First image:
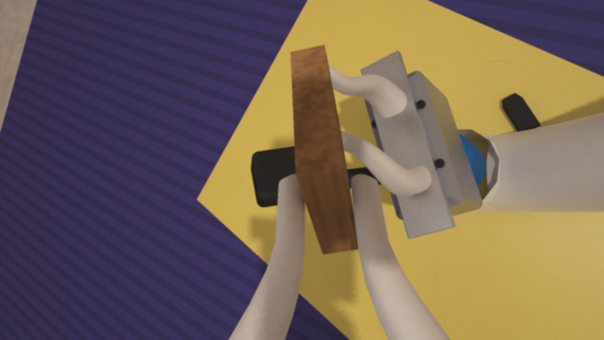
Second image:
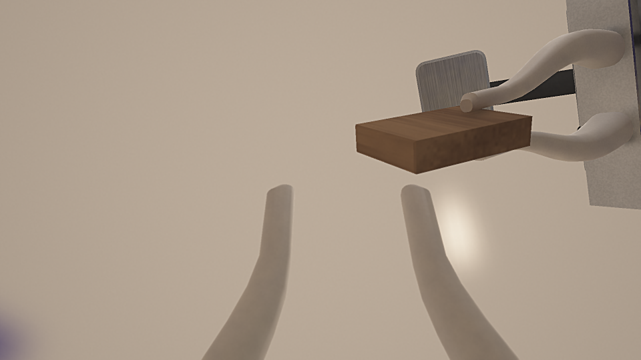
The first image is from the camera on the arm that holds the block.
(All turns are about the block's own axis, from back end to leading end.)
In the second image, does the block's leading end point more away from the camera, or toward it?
Toward
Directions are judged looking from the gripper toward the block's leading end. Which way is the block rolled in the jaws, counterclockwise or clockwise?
Counterclockwise
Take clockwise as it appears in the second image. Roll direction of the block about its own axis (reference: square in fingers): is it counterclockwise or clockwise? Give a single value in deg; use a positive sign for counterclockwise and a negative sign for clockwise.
-12
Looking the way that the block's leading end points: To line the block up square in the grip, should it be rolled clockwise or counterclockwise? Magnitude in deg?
12° clockwise
